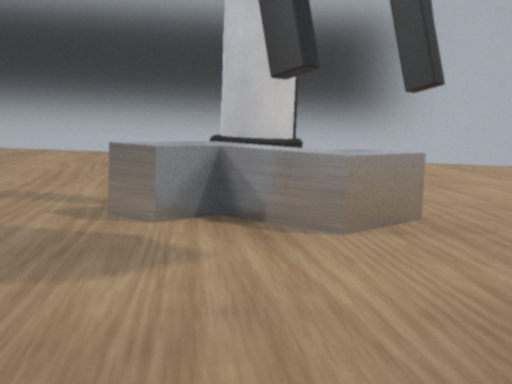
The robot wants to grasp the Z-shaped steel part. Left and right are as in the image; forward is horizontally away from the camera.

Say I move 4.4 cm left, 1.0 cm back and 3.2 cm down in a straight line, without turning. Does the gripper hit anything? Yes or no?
Yes
